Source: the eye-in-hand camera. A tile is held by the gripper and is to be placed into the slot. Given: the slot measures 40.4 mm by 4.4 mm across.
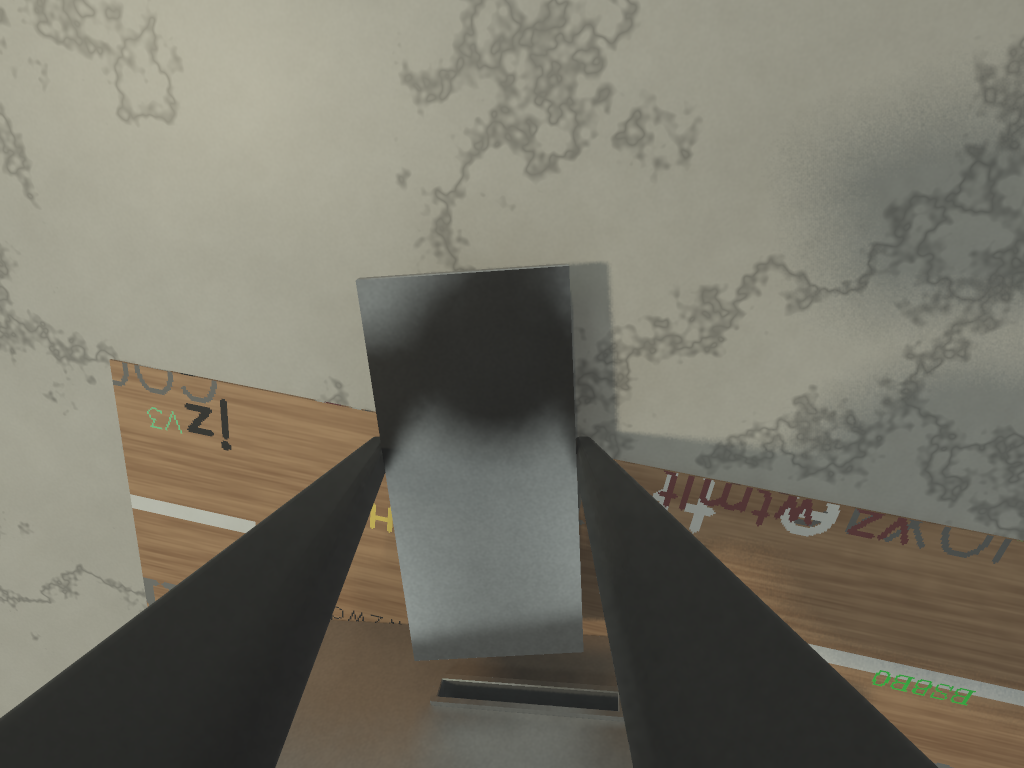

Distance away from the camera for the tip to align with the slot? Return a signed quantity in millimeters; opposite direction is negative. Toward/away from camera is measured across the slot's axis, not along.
-4.8
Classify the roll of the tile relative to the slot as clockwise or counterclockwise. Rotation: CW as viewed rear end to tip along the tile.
Counterclockwise
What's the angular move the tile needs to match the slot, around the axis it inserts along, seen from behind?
9 degrees clockwise
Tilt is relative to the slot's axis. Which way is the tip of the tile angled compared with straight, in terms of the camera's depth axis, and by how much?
Toward the camera, 3°
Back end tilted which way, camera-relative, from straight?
Away from the camera.
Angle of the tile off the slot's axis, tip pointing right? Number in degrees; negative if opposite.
-1
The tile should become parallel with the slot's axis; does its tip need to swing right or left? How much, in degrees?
1° right
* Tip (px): [498, 653]
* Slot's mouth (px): [526, 694]
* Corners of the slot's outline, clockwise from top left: [442, 679], [617, 692], [618, 710], [437, 695]
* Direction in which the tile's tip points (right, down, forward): [0.07, 0.94, 0.32]
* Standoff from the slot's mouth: 7.9 mm
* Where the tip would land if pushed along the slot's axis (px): [501, 679]
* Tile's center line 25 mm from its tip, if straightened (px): [488, 564]
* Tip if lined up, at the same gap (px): [524, 667]
